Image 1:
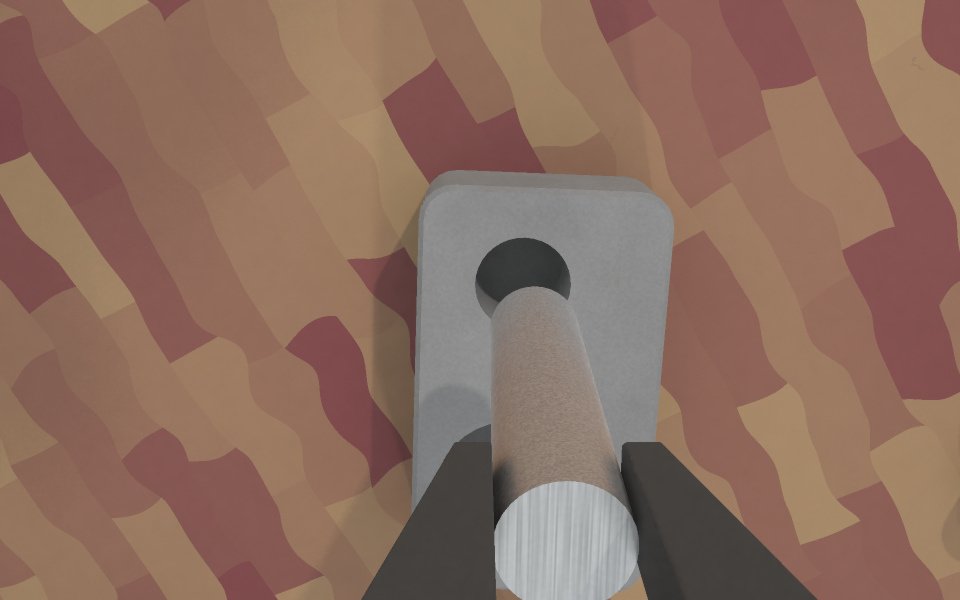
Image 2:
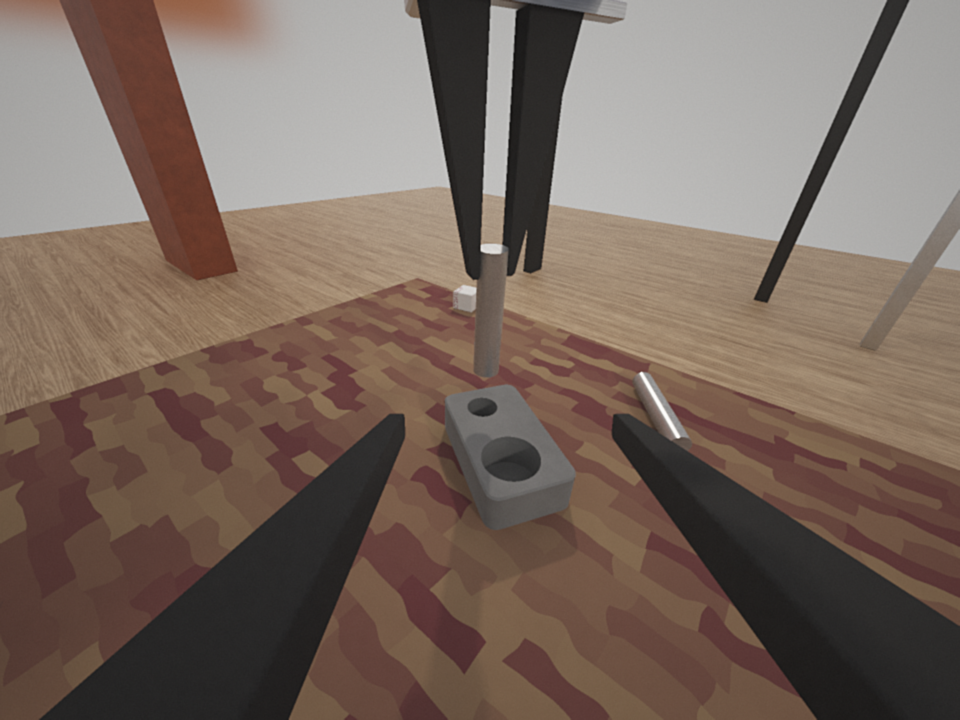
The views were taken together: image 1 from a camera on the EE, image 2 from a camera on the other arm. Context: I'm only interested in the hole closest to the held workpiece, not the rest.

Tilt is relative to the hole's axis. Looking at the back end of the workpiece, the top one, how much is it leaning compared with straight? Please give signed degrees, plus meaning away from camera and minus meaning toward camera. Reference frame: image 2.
-2°

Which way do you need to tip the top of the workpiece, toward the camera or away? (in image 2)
away

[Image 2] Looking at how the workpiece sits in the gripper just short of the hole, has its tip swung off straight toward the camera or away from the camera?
Its tip has swung 2° away from the camera.

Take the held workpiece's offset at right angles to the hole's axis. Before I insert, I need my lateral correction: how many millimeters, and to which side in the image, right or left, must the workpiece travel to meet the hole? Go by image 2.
1.2 mm, left

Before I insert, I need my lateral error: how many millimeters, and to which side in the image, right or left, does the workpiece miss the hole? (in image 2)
1.2 mm, right

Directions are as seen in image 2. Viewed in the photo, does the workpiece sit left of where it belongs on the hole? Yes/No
No
